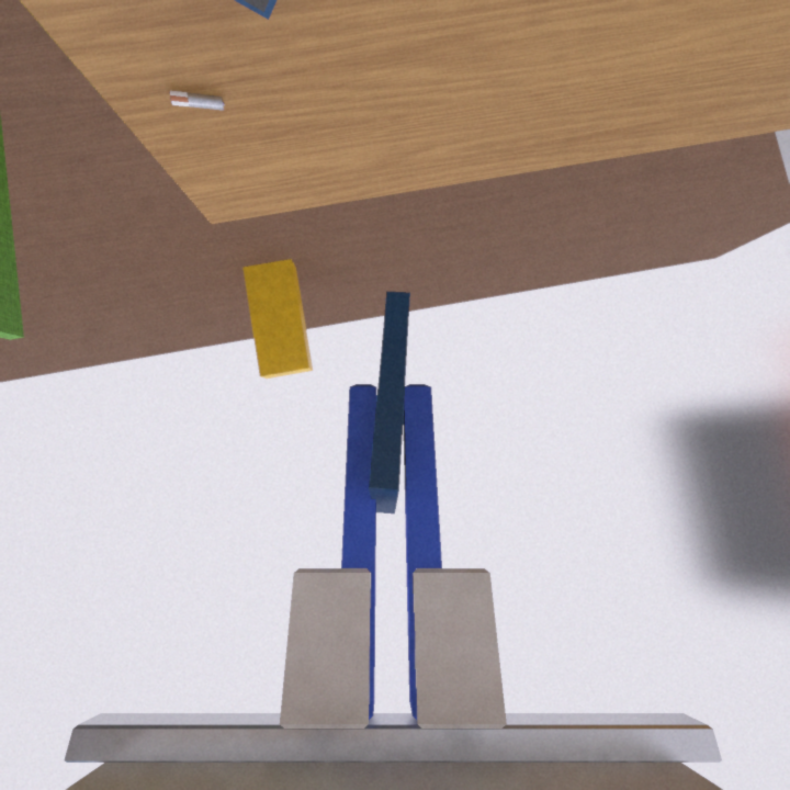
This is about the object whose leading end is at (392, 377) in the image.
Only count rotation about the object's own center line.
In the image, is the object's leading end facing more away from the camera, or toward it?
toward
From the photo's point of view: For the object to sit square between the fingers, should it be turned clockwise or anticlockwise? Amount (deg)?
anticlockwise, 4 deg
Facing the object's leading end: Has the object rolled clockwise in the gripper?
yes
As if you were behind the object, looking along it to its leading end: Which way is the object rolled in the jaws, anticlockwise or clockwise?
anticlockwise
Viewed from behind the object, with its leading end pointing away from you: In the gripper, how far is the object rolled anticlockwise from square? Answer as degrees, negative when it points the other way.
4
